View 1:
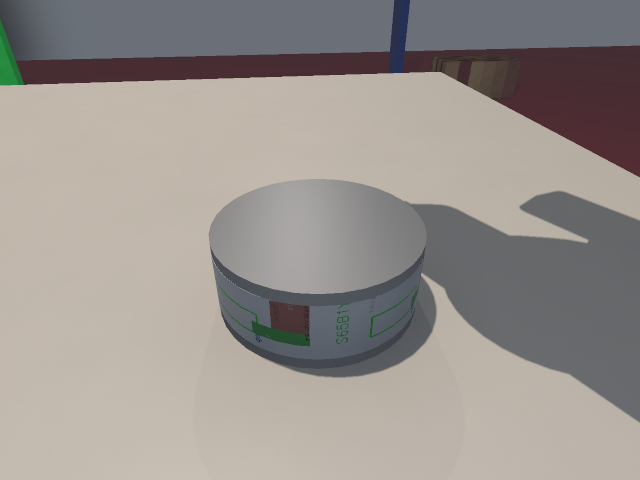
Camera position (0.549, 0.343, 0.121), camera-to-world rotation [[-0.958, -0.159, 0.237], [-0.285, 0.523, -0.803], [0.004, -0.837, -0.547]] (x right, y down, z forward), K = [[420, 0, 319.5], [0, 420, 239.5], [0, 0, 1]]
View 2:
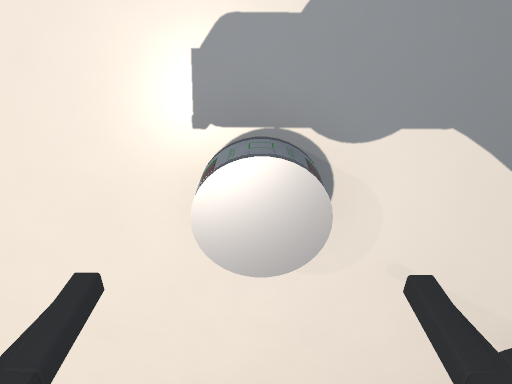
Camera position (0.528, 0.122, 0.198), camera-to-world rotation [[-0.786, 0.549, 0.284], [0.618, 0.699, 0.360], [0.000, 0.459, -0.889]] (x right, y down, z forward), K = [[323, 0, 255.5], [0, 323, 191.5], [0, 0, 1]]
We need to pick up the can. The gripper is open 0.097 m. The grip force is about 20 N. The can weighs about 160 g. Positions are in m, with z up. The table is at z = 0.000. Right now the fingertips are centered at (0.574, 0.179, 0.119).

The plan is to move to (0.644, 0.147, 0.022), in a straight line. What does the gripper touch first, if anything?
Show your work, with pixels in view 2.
Path of the gripper's tip: (254, 282) to (134, 193)
Height above the table: 0.119 m to 0.022 m
After 0.108 m, a finger hits the can at (240, 195).
Answer: The can
